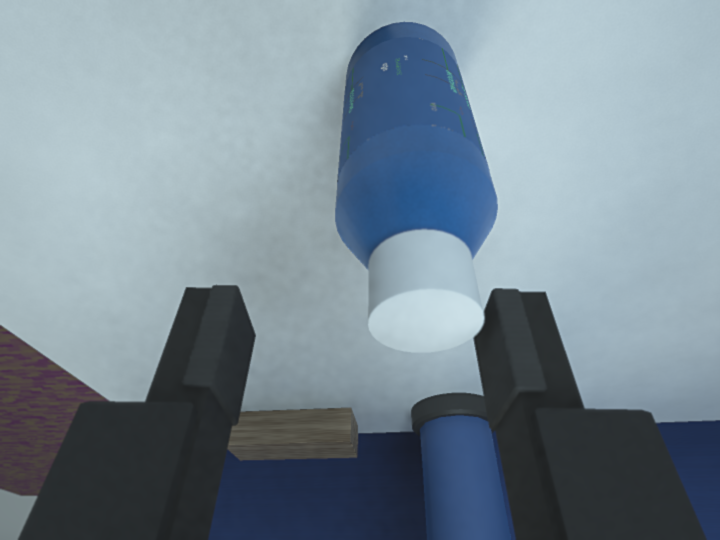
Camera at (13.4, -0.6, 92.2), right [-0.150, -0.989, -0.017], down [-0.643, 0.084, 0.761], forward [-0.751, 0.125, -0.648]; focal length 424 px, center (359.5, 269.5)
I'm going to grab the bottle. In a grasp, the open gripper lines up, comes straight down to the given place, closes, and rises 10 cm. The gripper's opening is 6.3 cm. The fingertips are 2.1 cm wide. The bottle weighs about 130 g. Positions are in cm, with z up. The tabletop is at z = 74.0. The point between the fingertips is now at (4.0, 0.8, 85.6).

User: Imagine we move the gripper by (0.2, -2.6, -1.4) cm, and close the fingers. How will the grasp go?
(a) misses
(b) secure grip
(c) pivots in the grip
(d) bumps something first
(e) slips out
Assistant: b

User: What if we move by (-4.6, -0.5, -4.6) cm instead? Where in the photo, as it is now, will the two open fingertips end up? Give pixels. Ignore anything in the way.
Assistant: (318, 282) and (468, 284)

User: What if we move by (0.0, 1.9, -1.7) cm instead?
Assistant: (198, 269) and (406, 272)
